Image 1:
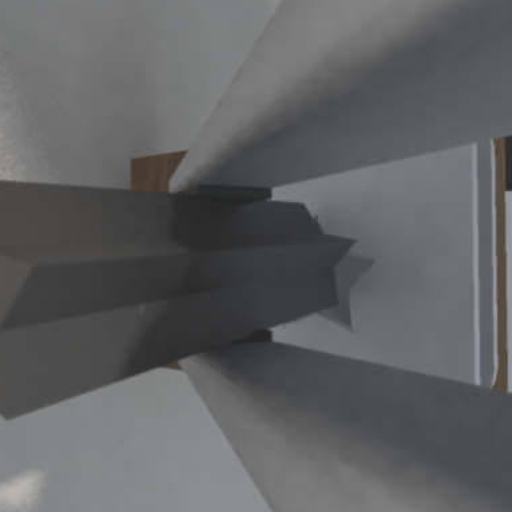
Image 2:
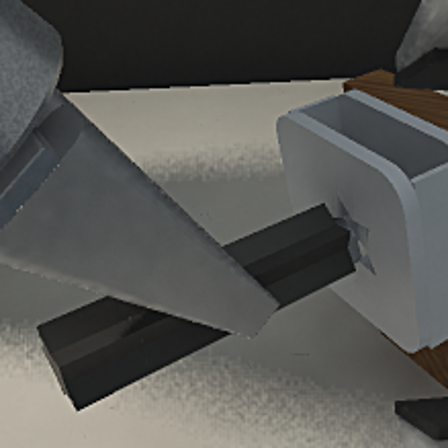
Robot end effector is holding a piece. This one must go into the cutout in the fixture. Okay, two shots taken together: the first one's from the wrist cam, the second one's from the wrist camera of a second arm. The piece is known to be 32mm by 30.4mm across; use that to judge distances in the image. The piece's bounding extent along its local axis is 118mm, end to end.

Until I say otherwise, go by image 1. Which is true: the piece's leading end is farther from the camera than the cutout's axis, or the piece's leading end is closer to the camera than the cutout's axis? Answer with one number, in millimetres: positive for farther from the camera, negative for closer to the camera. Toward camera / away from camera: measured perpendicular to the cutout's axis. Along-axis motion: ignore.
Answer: 1.3
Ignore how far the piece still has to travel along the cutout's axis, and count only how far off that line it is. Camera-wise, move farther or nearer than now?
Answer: Nearer
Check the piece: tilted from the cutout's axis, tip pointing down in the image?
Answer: No
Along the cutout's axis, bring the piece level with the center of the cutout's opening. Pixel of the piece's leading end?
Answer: (311, 258)
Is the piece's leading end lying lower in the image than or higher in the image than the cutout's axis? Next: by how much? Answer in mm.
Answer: Higher, 6.2 mm
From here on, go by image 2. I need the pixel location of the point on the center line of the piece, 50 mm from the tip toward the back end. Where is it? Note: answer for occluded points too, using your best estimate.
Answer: (231, 287)
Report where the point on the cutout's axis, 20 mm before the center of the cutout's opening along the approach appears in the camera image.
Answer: (311, 256)
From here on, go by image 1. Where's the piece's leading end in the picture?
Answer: (305, 258)
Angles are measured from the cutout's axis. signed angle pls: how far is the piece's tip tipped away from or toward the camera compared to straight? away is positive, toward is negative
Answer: +2°
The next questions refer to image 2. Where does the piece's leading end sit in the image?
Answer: (335, 239)
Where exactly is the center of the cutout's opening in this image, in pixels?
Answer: (351, 237)
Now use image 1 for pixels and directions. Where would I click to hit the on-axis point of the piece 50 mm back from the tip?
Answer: (220, 269)
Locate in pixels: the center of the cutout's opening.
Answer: (316, 278)
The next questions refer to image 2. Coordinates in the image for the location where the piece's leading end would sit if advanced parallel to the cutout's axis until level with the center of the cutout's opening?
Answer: (344, 235)
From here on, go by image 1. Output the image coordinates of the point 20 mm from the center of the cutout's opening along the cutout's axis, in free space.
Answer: (287, 280)
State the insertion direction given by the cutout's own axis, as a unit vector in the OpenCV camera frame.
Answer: [0.59, 0.00, 0.80]
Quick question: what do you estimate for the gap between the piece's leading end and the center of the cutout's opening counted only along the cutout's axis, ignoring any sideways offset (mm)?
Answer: 4.4 mm
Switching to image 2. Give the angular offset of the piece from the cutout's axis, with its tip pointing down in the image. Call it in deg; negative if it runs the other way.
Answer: 0
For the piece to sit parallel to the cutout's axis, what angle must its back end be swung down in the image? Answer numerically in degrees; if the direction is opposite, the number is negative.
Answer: 0
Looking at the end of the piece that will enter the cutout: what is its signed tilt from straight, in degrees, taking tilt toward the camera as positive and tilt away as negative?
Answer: -3°
